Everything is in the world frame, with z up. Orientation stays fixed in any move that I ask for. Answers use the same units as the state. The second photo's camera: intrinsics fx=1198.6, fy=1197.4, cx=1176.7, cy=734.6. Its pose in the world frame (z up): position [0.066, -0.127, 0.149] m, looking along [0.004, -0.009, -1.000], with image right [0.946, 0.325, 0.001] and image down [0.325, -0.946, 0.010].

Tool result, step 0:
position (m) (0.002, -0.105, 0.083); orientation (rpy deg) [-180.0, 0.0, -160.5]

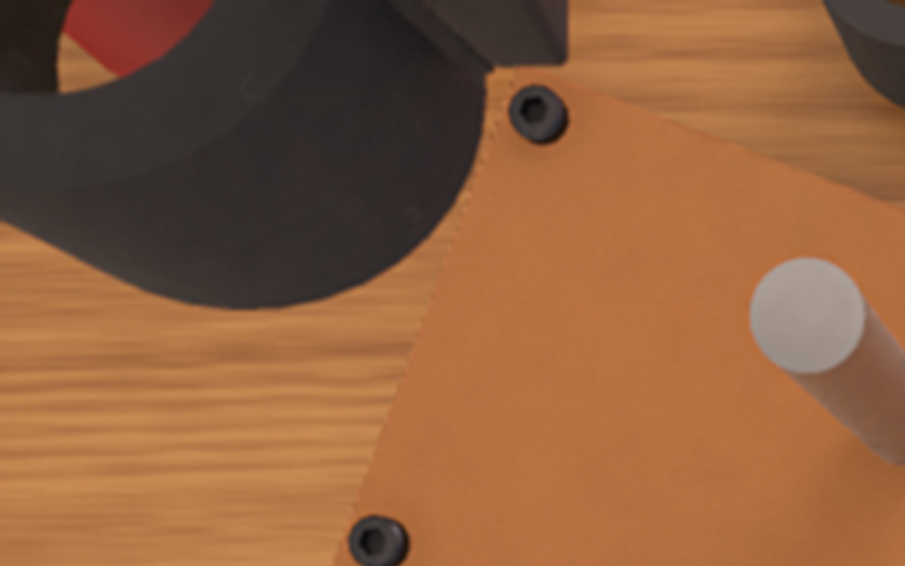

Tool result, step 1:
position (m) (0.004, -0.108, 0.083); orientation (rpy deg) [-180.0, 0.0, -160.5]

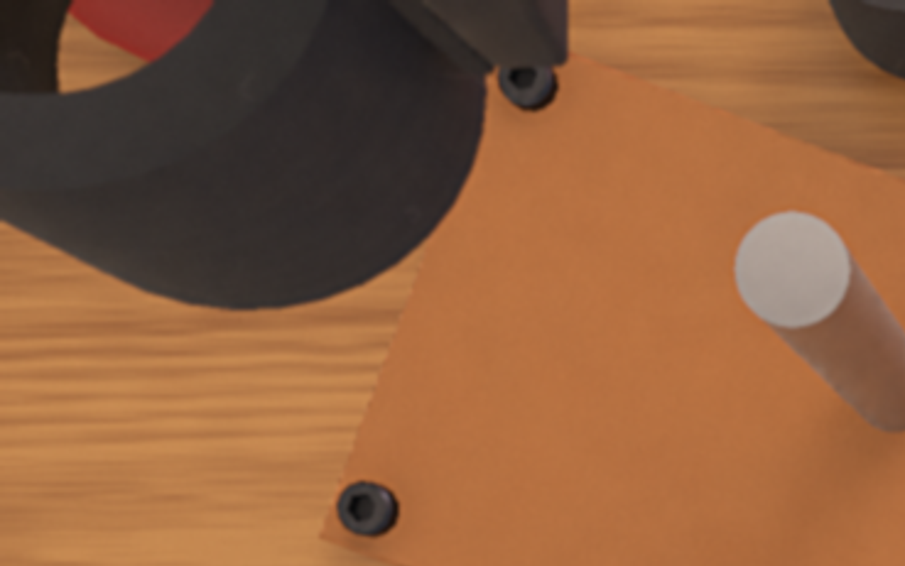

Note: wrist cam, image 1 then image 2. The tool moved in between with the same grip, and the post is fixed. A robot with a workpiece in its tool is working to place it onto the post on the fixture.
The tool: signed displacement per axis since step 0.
(0.002, -0.003, 0.000)

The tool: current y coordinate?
-0.108 m

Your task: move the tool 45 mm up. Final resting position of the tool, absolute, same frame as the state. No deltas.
(0.004, -0.108, 0.128)
